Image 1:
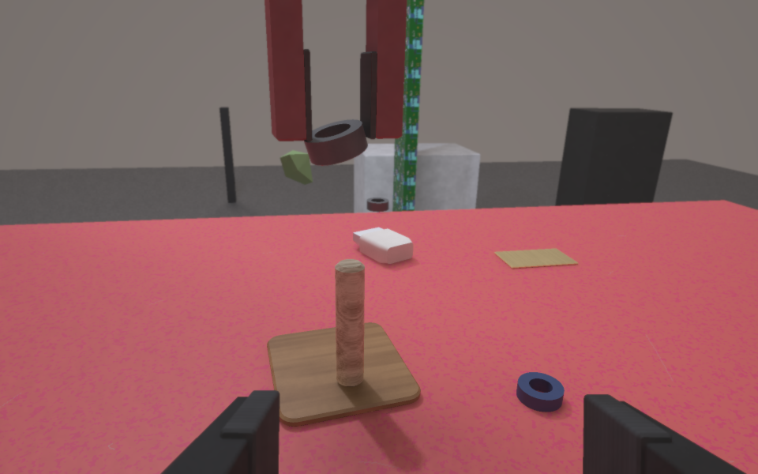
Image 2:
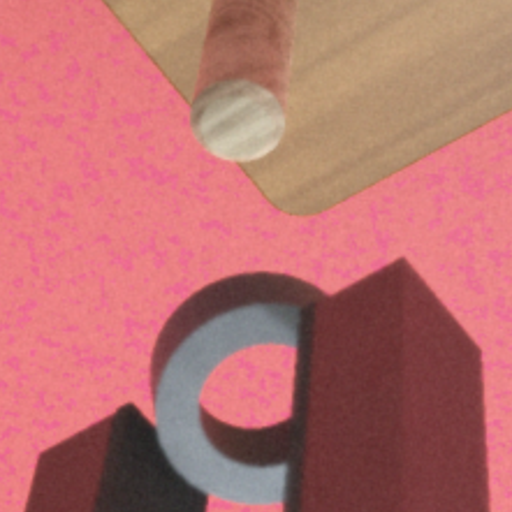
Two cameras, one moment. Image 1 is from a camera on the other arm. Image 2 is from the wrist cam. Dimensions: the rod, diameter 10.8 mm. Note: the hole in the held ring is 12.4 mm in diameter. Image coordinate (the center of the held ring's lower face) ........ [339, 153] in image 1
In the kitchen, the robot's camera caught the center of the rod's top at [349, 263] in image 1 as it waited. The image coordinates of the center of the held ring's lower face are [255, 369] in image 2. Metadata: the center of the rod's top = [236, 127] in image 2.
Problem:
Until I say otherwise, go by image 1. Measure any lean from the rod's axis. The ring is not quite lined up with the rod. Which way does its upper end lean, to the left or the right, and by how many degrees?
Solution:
To the left, 15.7°

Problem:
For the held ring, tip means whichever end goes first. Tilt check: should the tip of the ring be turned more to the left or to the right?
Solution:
left

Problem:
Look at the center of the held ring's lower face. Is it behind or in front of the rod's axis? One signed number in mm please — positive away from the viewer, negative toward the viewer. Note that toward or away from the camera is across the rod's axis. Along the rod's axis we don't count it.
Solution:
+4.7

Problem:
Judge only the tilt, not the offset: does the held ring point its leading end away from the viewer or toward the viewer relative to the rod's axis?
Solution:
away

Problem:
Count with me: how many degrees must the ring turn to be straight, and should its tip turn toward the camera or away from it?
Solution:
9.2 degrees, toward the camera.

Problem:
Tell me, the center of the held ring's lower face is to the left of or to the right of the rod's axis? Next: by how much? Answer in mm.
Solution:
3.5 mm left

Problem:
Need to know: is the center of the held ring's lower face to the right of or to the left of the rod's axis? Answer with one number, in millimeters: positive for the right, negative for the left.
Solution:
-3.5
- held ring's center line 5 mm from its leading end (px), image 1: [335, 139]
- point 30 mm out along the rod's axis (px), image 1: [349, 180]
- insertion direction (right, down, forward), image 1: [-0.02, 0.94, 0.33]
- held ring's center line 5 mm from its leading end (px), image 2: [262, 392]
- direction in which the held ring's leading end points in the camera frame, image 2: [-0.13, -0.36, 0.92]
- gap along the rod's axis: 38.4 mm
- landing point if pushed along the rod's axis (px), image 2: [280, 152]
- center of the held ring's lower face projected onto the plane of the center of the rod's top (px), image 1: [340, 258]
